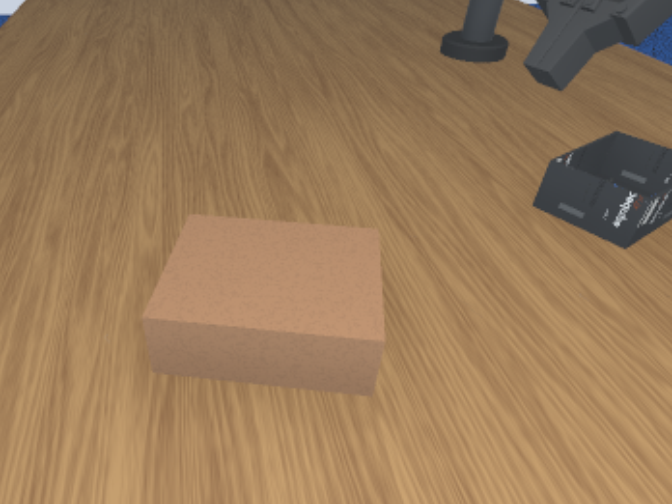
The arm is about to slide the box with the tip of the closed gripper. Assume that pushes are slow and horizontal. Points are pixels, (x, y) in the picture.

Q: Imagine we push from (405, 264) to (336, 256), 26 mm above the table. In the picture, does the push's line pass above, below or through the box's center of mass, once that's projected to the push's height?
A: Above it

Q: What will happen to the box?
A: It slides, and turns counterclockwise by about 15° (seen from above).
